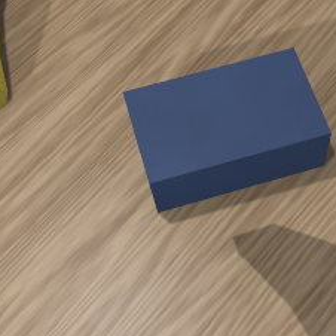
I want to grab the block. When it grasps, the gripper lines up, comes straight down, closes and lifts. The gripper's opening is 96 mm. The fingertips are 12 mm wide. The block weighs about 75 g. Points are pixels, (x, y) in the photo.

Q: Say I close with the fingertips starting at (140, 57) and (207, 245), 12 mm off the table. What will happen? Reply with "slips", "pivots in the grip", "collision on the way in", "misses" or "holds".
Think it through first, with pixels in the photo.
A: Way in: clear.
The fingers overlap it by 13 mm from their tips.
Width at the pads: 44 mm
Once gripped, the pads press on it head-on.
Weight: about 75 g
Center of mass: (226, 129), 23 mm horizontally from the middle of where it's gripped
The pads can hold that.
Answer: holds
